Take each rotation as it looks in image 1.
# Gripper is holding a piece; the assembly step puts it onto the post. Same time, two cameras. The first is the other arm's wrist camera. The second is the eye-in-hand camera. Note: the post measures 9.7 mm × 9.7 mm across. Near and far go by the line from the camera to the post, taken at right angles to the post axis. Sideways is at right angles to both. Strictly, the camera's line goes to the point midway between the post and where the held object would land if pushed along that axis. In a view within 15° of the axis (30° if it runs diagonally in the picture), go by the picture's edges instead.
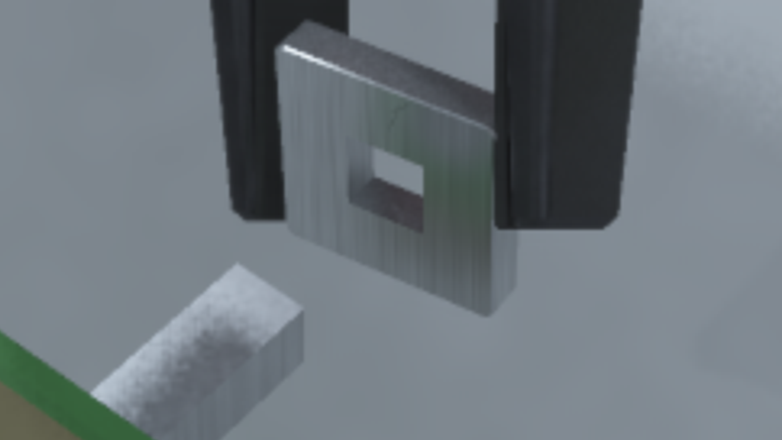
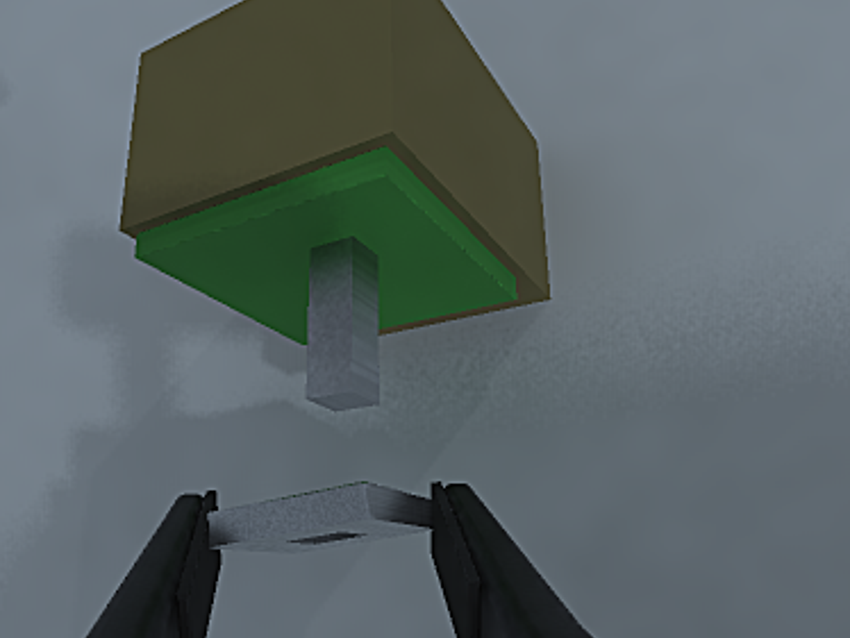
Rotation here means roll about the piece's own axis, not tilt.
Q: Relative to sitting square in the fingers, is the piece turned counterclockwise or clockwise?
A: clockwise

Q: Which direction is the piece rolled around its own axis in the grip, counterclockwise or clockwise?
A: clockwise
